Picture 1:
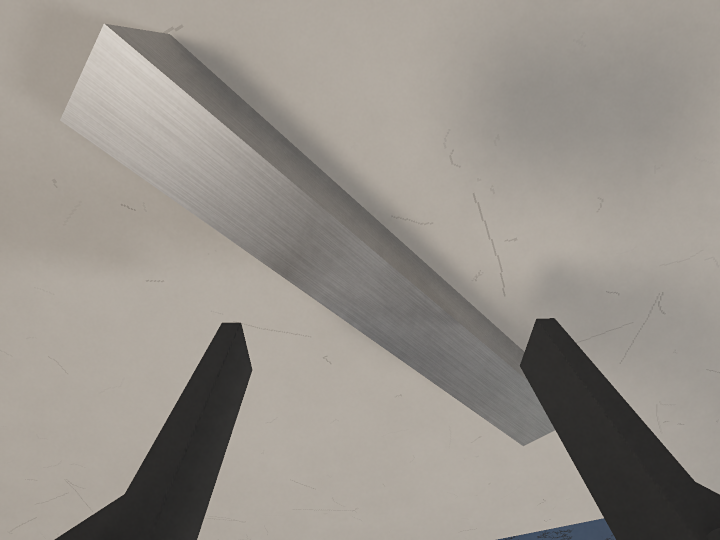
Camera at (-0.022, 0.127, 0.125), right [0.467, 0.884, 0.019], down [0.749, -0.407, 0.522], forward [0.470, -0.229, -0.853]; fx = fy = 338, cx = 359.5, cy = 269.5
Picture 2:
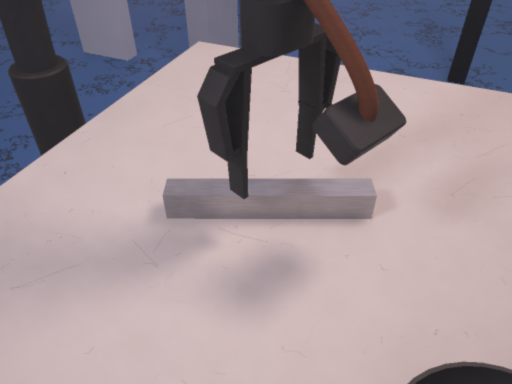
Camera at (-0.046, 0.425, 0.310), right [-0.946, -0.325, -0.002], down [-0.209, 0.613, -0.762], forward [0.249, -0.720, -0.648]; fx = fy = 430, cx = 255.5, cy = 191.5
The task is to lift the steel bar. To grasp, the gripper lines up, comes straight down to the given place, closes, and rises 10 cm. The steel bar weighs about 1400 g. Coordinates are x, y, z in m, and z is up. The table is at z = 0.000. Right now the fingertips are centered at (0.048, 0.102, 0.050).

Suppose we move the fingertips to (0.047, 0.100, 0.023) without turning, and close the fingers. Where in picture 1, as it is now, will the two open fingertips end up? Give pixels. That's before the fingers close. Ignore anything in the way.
(263, 295) and (491, 292)

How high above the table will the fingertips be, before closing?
0.023 m

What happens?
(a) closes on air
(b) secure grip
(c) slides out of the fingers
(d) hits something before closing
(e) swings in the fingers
c
